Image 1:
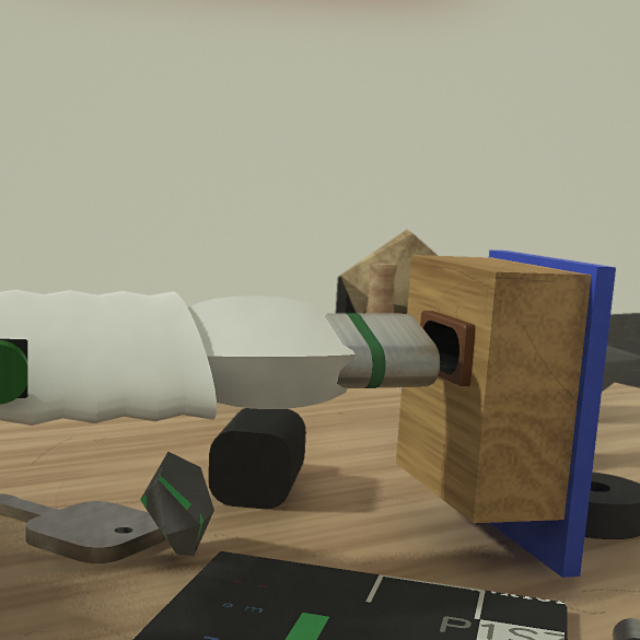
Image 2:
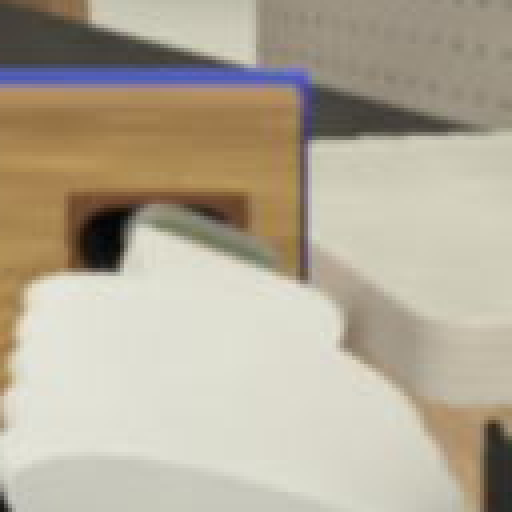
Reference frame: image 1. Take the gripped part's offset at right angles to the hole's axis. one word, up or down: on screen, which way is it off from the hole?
down
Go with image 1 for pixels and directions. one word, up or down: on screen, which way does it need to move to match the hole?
up
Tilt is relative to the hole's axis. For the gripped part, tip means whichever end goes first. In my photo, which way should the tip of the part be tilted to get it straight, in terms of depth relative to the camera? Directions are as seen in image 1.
Toward the camera
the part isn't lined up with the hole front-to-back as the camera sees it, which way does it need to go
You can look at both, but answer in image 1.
back, away from the camera
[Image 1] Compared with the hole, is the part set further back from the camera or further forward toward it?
Further forward
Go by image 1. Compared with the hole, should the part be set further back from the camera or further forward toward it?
Further back
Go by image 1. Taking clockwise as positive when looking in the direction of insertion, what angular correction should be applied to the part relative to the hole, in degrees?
-22°
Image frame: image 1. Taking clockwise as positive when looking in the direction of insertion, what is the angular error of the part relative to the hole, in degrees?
22°
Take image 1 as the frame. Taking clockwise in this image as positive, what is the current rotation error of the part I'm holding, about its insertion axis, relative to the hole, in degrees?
+22°
